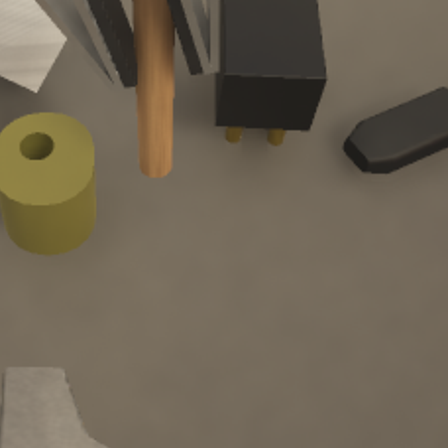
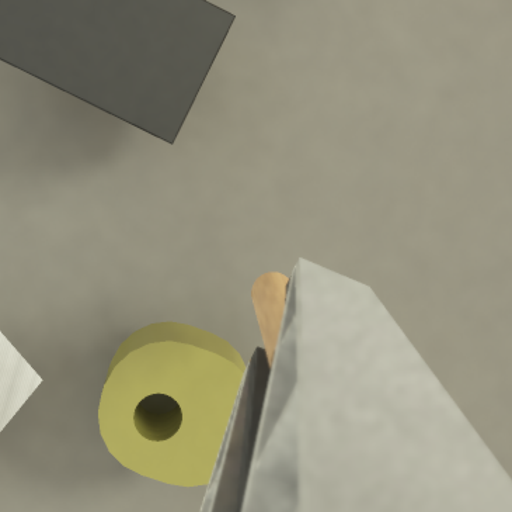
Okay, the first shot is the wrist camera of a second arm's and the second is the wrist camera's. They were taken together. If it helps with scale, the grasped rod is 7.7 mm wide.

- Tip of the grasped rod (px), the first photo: (155, 164)
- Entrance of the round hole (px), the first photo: (36, 146)
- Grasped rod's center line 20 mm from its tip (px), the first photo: (154, 109)
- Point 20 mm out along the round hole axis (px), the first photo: (29, 93)
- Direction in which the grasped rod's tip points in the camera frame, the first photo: [0.12, 0.58, 0.80]
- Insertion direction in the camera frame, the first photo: [0.07, 0.58, 0.81]
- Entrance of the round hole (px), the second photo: (157, 417)
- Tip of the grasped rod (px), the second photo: (272, 293)
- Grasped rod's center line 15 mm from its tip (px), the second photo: (278, 308)
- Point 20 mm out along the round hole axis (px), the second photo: (156, 445)
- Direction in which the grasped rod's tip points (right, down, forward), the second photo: [-0.12, -0.10, 0.99]
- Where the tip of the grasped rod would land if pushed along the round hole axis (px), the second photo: (269, 288)
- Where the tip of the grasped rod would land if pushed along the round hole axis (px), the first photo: (154, 179)
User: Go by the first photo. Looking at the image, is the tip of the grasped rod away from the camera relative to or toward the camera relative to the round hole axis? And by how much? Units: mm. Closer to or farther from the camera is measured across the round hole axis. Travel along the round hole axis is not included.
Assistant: Toward, 11.6 mm
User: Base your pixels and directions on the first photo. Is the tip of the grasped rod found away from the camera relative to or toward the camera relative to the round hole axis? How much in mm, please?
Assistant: Toward, 11.6 mm
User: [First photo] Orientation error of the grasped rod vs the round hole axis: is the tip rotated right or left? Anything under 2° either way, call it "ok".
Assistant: Right
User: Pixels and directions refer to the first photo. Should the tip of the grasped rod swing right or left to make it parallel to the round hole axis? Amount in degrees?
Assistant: Left, 3.1°
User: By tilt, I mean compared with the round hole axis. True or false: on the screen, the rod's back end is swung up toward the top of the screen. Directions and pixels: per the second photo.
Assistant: False
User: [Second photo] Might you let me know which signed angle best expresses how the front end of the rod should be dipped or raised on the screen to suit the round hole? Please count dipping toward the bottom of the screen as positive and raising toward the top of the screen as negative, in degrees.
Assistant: +2.8°
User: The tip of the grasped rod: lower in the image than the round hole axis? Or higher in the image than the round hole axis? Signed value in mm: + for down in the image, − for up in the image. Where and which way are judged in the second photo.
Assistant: -23.2
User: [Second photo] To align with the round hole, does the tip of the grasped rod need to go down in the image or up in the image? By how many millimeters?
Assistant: Down, 23.2 mm
